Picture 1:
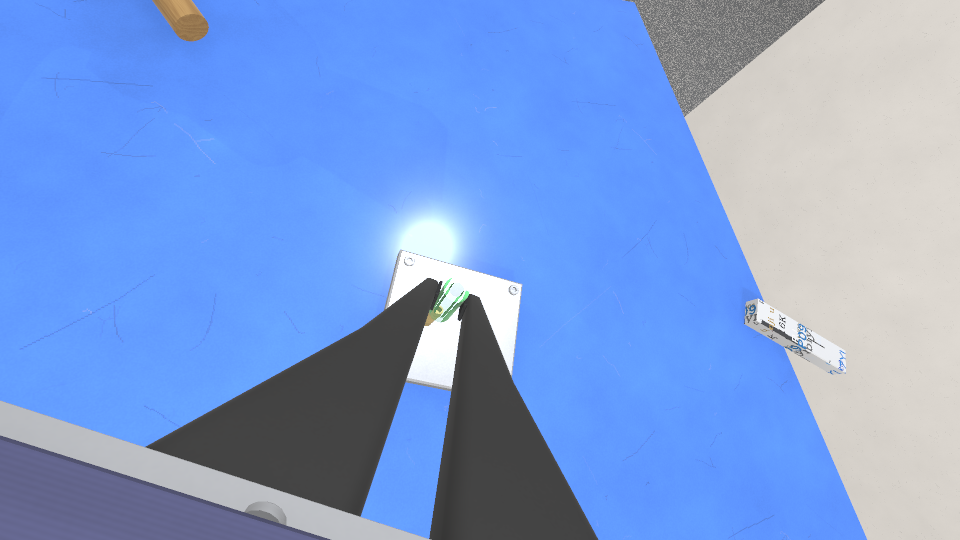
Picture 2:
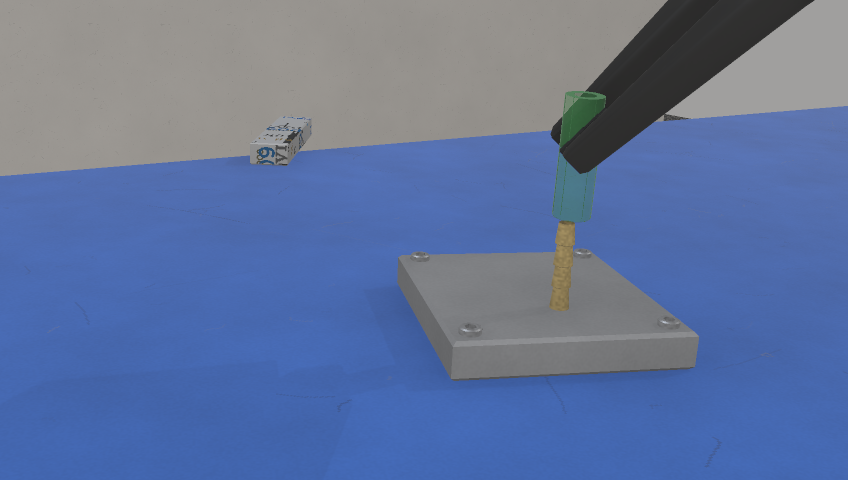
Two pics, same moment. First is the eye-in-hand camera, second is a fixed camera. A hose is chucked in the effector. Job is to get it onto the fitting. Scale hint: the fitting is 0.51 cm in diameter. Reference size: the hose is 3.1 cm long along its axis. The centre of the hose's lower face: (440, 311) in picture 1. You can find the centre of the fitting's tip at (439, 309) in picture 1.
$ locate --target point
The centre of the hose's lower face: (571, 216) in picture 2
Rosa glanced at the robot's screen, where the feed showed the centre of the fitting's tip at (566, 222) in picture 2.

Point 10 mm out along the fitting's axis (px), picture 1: (445, 303)
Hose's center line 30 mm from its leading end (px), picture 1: (456, 290)
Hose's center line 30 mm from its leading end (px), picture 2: (585, 97)
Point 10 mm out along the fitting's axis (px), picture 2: (570, 183)
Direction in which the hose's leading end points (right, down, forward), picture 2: [-0.06, 0.94, 0.35]
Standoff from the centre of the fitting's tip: 1.5 mm
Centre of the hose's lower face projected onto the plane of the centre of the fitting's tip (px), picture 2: (570, 222)
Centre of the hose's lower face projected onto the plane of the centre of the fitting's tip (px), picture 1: (439, 312)
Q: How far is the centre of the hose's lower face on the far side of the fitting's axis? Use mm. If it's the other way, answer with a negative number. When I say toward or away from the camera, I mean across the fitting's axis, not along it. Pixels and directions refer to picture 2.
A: 0.7
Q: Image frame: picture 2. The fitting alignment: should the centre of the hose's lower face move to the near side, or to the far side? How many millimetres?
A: Near side, 0.7 mm
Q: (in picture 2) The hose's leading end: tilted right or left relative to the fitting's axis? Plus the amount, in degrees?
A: Left, 1°
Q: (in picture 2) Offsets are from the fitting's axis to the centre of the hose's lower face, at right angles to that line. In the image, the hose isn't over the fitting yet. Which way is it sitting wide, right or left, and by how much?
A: Right, 0.9 mm
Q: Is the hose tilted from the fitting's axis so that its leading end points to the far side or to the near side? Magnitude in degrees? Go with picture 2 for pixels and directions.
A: Far side, 4°
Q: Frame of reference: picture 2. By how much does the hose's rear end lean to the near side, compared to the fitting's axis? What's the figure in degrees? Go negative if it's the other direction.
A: 4
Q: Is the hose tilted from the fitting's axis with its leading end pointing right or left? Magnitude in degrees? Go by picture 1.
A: Right, 4°
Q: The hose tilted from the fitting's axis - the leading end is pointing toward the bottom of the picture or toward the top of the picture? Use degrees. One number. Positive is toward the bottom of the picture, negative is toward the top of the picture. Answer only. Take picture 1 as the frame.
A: 1
